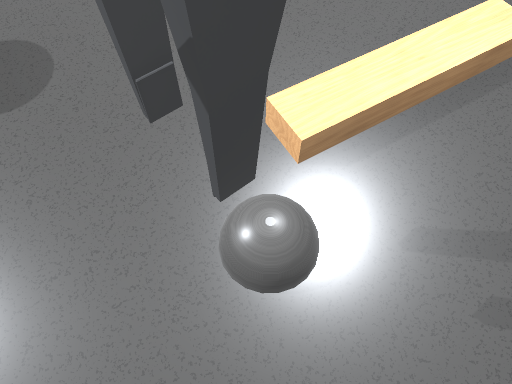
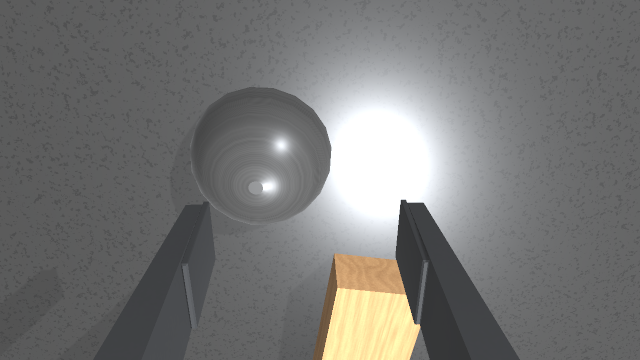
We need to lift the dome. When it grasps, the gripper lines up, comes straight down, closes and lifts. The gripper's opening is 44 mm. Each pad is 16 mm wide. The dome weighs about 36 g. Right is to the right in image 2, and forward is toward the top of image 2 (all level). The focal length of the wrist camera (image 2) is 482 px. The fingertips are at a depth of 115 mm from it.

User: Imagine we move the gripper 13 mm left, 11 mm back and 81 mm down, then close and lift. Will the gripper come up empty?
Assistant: Yes.

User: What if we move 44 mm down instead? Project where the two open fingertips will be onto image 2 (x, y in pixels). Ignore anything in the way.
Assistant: (235, 154) and (373, 153)

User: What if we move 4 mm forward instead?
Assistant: (211, 216) and (398, 214)
